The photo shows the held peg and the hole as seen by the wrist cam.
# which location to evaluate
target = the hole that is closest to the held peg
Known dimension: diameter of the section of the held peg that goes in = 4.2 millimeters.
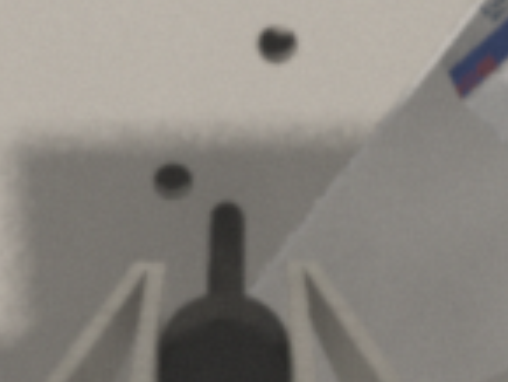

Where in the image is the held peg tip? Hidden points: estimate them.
(227, 215)
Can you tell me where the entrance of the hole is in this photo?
(172, 181)
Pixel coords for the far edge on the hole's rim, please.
(174, 200)
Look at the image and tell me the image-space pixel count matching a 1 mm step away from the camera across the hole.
7.7
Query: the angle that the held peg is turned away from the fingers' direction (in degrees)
0°
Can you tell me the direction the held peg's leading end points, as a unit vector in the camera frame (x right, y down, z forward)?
[0.00, -0.24, 0.97]
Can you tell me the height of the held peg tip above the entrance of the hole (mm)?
2 mm
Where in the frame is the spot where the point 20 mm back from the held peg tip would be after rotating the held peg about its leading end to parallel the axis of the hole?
(235, 299)
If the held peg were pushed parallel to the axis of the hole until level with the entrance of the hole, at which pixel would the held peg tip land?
(226, 206)
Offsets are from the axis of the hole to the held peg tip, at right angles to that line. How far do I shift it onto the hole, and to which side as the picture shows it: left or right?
6 mm to the left
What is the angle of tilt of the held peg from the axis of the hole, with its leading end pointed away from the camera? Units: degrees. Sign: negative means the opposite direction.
0
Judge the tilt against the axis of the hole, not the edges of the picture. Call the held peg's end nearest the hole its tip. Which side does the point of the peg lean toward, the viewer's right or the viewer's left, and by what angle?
The viewer's right, 3°
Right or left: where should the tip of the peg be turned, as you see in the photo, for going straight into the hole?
left
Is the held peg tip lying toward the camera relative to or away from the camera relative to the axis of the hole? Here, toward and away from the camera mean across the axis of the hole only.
Away
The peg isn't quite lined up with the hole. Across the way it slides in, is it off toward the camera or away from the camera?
away
